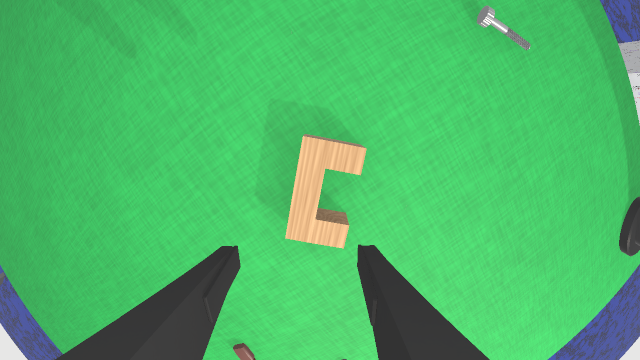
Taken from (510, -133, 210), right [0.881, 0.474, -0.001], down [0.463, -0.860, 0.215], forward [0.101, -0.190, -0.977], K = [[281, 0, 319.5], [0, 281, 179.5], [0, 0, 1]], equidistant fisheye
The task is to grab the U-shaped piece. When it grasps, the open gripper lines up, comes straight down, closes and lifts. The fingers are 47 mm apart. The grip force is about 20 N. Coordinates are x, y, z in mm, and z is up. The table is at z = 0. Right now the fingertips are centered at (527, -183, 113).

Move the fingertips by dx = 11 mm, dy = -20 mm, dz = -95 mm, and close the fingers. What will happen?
A finger hits the U-shaped piece on the way in.
